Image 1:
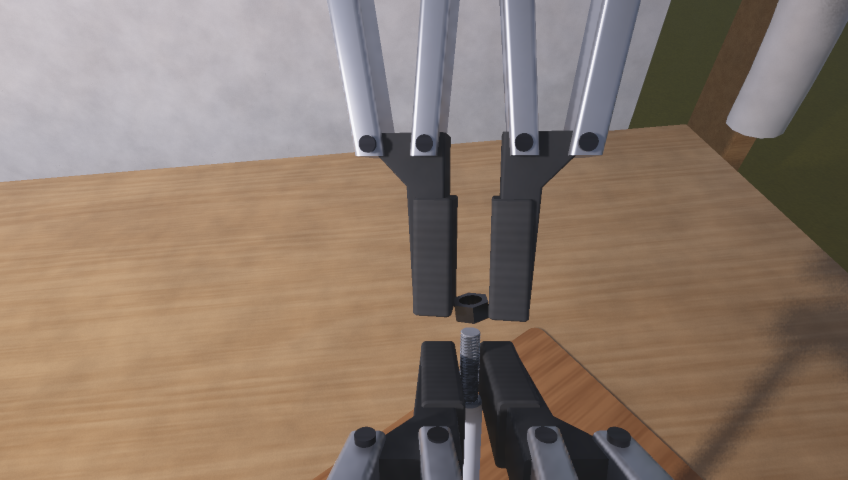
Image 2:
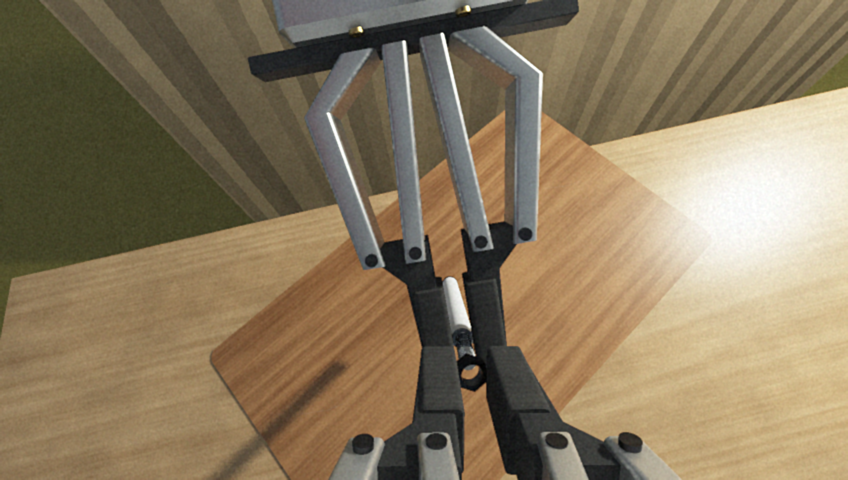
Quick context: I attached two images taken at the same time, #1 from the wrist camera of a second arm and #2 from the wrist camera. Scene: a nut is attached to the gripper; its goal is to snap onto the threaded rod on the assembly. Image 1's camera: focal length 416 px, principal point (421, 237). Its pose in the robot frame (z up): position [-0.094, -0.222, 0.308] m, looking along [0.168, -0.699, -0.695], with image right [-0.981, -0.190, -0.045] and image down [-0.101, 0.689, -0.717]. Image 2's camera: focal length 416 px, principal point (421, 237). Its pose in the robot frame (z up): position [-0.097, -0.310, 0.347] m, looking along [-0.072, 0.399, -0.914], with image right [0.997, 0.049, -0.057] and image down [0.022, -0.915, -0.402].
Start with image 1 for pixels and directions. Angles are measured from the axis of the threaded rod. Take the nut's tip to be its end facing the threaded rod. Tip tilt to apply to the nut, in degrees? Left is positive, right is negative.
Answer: +7°
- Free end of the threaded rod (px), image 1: (470, 331)
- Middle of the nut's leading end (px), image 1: (472, 315)
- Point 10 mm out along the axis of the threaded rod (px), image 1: (471, 299)
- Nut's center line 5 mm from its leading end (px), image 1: (470, 300)
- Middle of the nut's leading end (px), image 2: (468, 369)
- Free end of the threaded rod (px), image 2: (468, 362)
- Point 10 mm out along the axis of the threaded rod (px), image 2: (471, 375)
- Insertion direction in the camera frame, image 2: [0.02, -0.11, 0.99]
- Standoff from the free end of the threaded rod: 4.9 mm
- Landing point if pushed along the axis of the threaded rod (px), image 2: (467, 362)
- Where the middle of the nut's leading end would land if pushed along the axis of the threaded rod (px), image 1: (471, 331)
